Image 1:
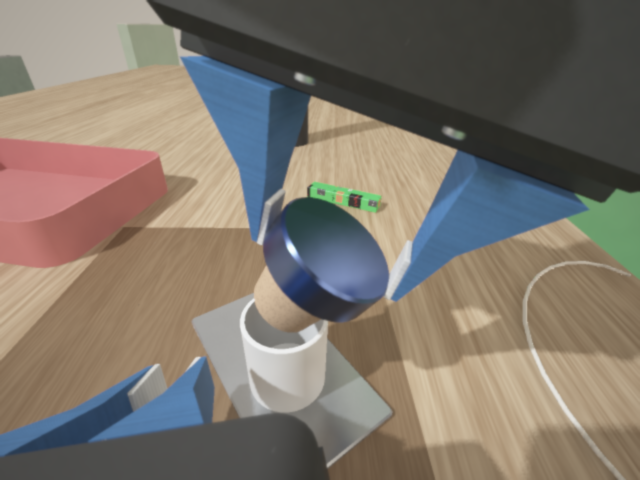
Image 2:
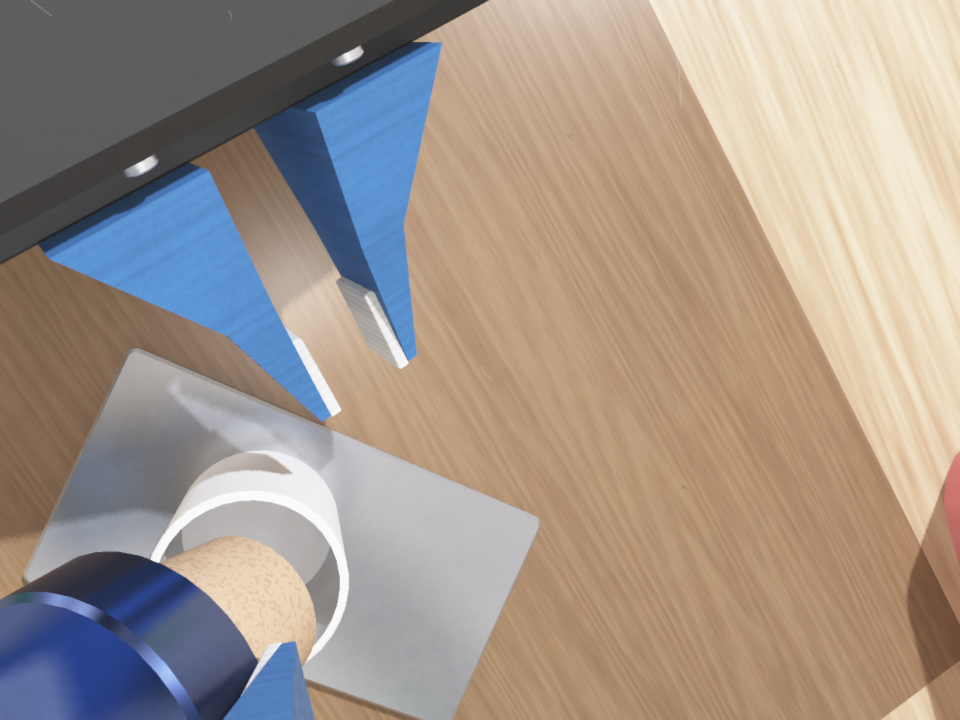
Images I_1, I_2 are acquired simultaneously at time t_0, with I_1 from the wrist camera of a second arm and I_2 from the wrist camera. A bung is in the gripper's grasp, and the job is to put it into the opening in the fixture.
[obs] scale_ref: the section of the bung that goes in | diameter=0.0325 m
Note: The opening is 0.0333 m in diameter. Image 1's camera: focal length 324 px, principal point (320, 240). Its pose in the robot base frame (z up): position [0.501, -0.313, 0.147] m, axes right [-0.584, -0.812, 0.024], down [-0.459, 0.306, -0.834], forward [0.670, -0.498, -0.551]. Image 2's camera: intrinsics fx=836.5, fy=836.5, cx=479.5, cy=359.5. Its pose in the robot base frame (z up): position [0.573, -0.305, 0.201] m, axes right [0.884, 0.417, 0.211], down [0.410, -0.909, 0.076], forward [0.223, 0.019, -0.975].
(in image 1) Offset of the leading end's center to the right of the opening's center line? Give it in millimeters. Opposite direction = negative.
0
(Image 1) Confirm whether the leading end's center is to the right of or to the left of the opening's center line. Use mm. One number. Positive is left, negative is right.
0
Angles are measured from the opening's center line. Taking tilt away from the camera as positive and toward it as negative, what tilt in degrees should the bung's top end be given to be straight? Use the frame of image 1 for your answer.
+13°
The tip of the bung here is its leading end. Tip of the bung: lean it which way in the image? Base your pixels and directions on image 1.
Right
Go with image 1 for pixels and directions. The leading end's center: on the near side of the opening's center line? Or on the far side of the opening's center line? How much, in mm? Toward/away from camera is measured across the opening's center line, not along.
far side, 1 mm
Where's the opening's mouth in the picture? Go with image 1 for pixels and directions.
(284, 316)
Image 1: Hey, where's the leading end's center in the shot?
(284, 301)
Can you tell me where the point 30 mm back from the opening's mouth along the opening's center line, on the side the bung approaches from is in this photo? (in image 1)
(281, 259)
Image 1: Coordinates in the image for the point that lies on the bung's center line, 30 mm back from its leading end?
(326, 258)
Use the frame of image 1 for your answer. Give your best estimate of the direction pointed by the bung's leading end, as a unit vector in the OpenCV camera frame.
[-0.55, 0.62, 0.56]
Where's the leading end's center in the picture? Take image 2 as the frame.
(247, 609)
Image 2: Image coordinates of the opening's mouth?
(248, 588)
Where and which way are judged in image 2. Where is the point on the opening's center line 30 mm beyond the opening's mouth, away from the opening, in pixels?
(236, 657)
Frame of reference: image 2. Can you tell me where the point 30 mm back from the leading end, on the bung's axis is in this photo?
(123, 712)
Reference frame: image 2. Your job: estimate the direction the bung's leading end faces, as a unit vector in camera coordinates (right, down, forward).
[0.34, -0.22, 0.91]
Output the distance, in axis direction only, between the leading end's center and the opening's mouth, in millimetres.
8 mm
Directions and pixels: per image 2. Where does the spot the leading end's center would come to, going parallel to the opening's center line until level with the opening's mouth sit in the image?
(250, 593)
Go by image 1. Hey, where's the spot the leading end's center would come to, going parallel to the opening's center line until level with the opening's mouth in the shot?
(285, 314)
